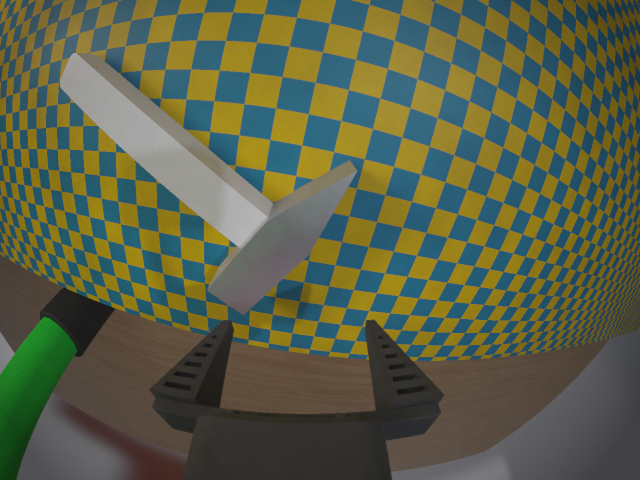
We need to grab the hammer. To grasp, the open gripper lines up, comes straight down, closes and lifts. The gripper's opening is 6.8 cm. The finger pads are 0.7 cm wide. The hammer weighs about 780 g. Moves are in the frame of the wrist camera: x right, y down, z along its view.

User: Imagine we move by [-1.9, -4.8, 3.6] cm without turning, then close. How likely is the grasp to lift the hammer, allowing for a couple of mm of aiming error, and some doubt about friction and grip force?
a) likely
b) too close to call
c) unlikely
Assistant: b
